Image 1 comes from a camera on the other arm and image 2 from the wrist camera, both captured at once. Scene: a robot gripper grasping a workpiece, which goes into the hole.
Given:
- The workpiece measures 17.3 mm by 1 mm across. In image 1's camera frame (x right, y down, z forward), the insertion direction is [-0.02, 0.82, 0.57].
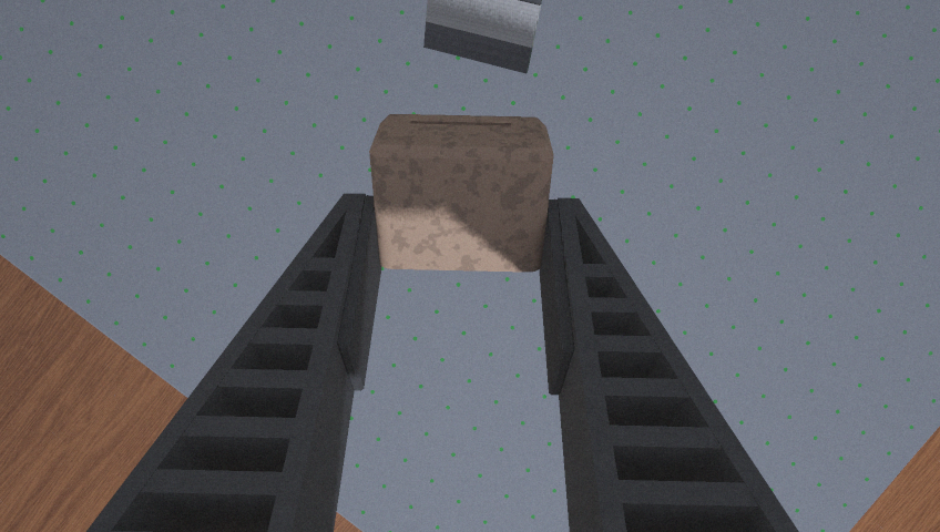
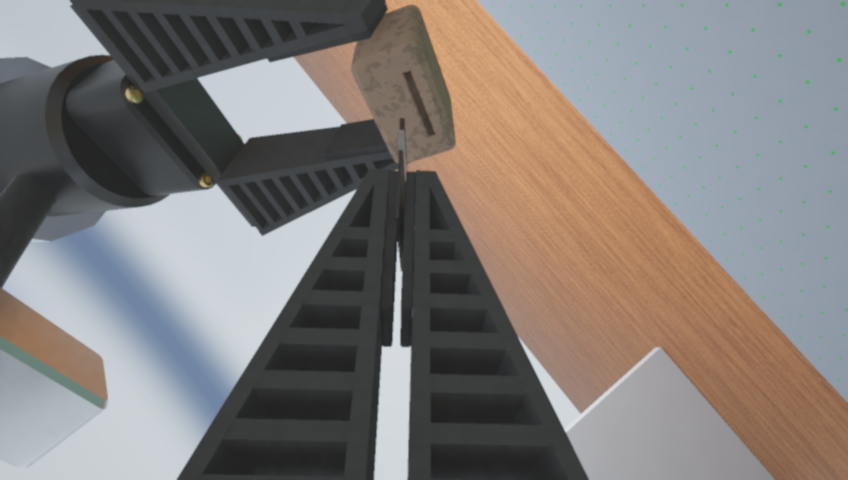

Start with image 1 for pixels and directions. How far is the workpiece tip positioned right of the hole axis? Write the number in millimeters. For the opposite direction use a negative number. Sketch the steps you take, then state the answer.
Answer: Tip at [474, 59], hole at [460, 122]
Gap along the axis ≈ 12.2 mm
Pushed straight in, it lands at [473, 132]
Its miss has a component of 12.6 px right
Scale that way ≈ 5.72 px/mm
Offset = 12.6 / 5.72 = 2.2 mm
Final answer: 2.2
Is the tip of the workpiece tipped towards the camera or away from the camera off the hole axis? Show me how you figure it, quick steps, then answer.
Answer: If it were straight, the workpiece would be seen about 75° from end-on
It's seen about 71° from end-on
Its rear end leans 75 - 71 = 4° towards the camera, so its tip points away from the camera
Final answer: away
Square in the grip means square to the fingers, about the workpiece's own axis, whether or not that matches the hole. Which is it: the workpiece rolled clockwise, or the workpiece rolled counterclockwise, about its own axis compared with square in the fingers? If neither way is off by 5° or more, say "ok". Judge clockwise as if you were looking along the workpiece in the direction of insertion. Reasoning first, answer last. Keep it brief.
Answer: Across its tip, its midline runs from [424, 46] to [526, 72]
Square in the fingers, that would run from [426, 45] to [526, 73]
So it's rolled about 3° counterclockwise
Final answer: ok
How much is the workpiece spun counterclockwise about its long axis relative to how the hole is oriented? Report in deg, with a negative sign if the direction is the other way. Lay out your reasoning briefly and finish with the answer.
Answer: Across its tip, its midline runs from [424, 46] to [526, 72]
Matched to the hole, that would run from [420, 51] to [528, 67]
So it's rolled about 18° clockwise
Final answer: -18
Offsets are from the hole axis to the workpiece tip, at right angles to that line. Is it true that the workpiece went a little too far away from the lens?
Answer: No
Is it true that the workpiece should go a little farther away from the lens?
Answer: Yes
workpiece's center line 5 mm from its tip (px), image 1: [479, 26]
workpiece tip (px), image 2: [404, 148]
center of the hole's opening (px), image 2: [420, 105]
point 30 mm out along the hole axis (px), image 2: [422, 184]
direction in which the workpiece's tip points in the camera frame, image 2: [0.01, -0.79, 0.62]
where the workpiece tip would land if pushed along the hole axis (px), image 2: [404, 119]
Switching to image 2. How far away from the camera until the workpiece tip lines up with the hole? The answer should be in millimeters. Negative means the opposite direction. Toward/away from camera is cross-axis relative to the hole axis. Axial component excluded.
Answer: -3.8
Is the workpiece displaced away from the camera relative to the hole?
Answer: Yes
